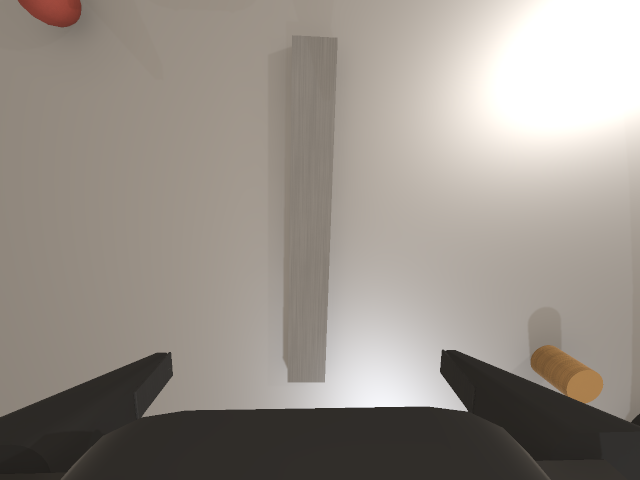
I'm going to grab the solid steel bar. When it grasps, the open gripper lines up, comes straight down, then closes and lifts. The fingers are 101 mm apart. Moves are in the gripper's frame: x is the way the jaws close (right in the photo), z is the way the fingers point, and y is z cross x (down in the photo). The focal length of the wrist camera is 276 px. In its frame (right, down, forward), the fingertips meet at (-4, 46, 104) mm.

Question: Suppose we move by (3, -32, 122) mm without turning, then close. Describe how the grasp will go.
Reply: It's held firmly, and lifts cleanly.
